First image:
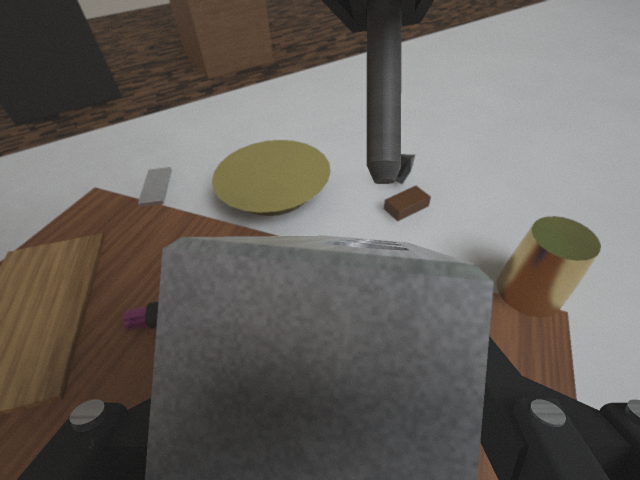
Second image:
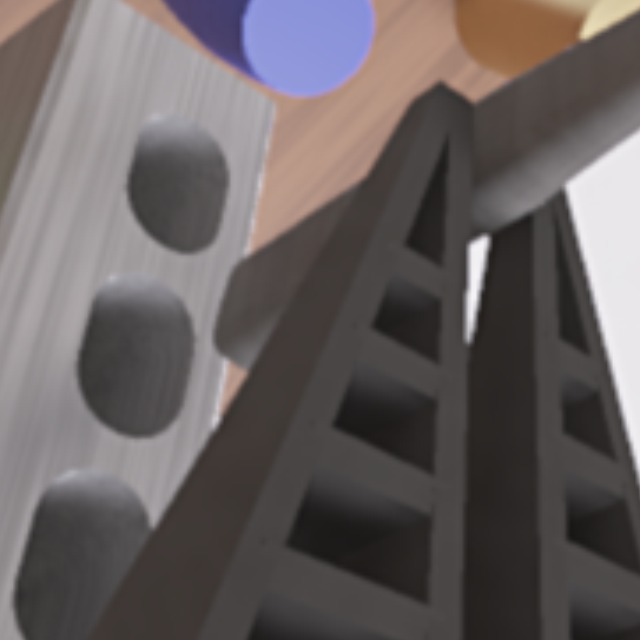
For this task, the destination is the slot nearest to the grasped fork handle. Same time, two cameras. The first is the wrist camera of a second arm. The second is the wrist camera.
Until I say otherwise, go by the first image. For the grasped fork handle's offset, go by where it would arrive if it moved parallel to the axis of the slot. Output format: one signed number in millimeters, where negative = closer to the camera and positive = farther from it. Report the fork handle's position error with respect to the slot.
-1.7

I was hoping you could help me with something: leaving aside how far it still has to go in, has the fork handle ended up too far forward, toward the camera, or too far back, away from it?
forward

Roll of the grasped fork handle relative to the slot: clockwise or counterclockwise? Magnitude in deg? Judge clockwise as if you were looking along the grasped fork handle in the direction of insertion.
2° clockwise

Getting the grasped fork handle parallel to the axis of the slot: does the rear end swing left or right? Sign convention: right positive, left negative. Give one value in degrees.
4

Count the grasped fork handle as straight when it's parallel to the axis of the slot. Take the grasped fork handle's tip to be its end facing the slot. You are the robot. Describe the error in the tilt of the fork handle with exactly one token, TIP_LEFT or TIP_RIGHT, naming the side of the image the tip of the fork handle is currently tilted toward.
TIP_RIGHT
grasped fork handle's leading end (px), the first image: [383, 181]
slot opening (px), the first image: [370, 242]
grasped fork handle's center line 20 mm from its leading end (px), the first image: [384, 105]
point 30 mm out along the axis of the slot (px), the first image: [379, 131]
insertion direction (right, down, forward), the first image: [-0.08, 1.00, 0.01]
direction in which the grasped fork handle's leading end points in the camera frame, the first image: [0.00, 1.00, 0.00]
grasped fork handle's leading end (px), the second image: [233, 326]
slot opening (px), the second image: [138, 352]
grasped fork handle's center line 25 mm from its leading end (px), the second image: [362, 243]
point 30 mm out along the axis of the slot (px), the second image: [295, 265]
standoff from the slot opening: 16.2 mm
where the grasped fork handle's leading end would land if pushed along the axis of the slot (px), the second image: [151, 370]
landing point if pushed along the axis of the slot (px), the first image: [378, 243]
